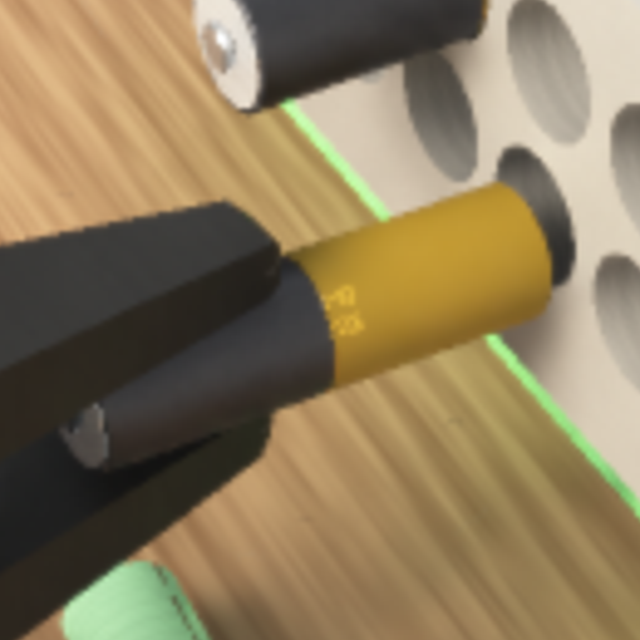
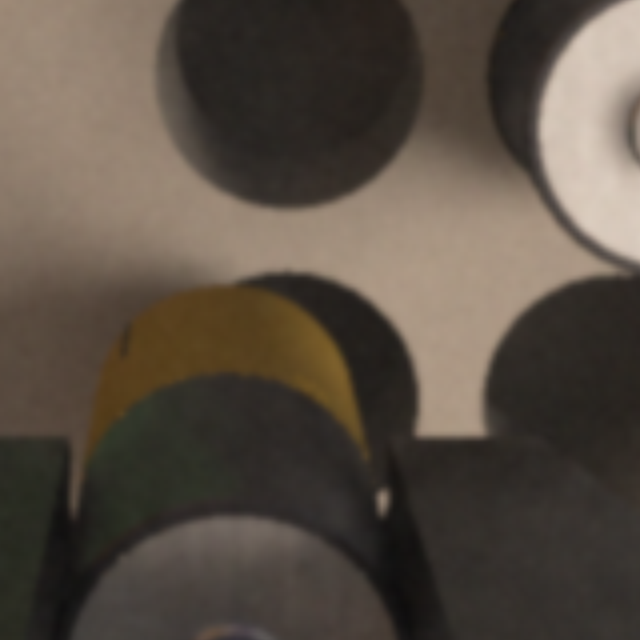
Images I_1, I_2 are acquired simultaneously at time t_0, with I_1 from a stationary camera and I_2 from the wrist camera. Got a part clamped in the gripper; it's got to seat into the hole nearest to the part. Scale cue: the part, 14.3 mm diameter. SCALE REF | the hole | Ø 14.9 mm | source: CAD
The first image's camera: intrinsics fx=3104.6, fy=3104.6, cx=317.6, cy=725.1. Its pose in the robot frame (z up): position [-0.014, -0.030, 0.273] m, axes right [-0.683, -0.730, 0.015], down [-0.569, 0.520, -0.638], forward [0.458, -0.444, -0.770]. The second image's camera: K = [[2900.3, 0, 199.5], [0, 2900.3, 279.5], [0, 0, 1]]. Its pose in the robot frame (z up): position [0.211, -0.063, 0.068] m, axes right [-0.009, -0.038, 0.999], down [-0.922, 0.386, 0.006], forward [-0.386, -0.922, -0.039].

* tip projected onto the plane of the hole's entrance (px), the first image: (533, 243)
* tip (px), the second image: (223, 410)
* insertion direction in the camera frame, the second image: [0.04, -0.16, 0.99]
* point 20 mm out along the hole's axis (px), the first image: (362, 281)

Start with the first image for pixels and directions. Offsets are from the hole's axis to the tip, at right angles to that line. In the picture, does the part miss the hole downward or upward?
It misses downward in the picture.

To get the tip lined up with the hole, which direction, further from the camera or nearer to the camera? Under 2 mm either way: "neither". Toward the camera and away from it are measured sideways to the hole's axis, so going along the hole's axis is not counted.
nearer

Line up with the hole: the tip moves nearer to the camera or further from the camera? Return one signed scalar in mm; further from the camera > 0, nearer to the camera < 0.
-2.5
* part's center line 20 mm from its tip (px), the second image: (226, 495)
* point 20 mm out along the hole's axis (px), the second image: (283, 484)

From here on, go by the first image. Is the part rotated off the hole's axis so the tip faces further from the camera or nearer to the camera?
further

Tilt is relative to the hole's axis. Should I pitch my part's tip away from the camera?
No.
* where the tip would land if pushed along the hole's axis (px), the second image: (224, 402)
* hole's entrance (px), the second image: (287, 401)
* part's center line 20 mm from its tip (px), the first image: (345, 309)
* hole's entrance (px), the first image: (535, 216)
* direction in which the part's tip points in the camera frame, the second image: [0.00, -0.16, 0.99]
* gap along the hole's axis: 2.0 mm
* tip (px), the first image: (516, 249)

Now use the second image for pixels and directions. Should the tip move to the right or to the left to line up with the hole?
right

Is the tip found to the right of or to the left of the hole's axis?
left
